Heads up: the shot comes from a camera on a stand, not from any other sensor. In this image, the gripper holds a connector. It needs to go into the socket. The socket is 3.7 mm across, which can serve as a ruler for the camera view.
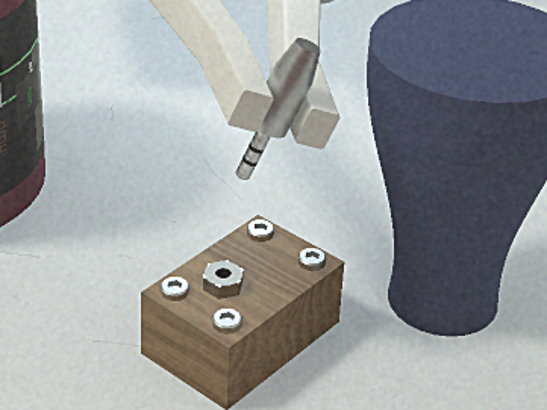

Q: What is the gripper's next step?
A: Swing the connector's back end 22 deg to the left and 4 deg toward the viewer, pivoting on its tip. Shift the connector 0.003 m to the left and 0.004 m toward the viewer. Then push it straight in.
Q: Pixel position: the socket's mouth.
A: (223, 273)
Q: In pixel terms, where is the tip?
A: (241, 176)
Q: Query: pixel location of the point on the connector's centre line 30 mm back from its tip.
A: (298, 65)
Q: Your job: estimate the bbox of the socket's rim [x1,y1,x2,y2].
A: [215, 268, 231, 278]
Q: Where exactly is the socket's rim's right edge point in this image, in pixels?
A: (231, 273)
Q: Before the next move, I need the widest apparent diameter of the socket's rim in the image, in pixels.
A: 16 px
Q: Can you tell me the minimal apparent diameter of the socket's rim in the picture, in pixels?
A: 10 px
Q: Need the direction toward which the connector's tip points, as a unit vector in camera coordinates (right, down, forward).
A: [-0.39, 0.81, 0.43]
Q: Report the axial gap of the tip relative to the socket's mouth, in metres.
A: 0.024 m
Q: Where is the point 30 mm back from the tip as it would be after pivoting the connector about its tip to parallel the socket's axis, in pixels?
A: (246, 59)
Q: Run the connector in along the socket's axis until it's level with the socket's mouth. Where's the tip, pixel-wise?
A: (238, 263)
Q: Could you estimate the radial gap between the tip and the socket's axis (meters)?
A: 0.005 m
